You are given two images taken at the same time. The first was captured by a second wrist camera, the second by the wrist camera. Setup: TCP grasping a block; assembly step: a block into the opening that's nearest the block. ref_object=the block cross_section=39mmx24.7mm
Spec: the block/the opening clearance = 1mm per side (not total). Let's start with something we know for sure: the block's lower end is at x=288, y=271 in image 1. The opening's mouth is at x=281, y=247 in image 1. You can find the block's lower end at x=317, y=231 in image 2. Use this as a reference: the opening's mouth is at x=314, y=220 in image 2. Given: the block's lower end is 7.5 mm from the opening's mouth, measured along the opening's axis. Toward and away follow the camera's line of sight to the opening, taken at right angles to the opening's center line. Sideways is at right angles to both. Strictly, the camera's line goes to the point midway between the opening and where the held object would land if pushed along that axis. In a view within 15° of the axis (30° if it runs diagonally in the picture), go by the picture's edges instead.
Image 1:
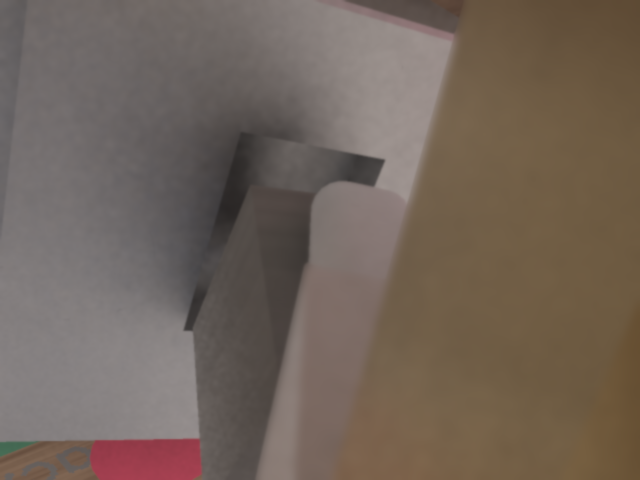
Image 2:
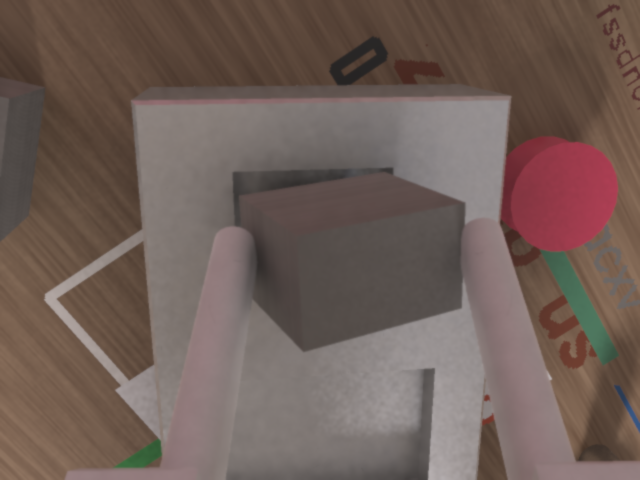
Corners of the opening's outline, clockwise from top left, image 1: x=240, y=131, x=385, y=159, x=312, y=337, x=183, y=330
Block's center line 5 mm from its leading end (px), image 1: x=292, y=295
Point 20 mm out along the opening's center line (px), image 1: x=313, y=319
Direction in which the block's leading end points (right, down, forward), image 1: [-0.17, -0.78, 0.60]
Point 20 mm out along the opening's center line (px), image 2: x=325, y=244
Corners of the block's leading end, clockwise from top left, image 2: x=238, y=195, x=384, y=171, x=385, y=262, x=247, y=293
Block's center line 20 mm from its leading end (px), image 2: x=356, y=256
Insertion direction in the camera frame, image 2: [-0.13, -0.30, 0.94]
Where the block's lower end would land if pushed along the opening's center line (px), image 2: x=313, y=223
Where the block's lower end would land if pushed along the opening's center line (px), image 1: x=277, y=246
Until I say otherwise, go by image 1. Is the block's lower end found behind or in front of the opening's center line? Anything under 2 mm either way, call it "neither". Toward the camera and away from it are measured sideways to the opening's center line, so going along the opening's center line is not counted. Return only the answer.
neither
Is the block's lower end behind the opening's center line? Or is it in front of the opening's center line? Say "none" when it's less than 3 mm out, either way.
none
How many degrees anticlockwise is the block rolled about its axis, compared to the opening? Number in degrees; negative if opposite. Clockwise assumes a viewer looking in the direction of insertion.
+2.8
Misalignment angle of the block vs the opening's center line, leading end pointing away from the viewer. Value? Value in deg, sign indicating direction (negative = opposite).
-14.5
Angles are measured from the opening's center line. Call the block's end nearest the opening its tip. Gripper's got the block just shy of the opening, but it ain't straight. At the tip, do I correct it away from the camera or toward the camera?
Away
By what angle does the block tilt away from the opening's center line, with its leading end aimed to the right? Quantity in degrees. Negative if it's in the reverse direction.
+11.5
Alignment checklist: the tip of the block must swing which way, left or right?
left
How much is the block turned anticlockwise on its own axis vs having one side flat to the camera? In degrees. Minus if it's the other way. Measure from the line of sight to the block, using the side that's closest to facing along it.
-24.3
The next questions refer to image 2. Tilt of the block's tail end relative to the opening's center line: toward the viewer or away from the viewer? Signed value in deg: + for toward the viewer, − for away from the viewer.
-8.1
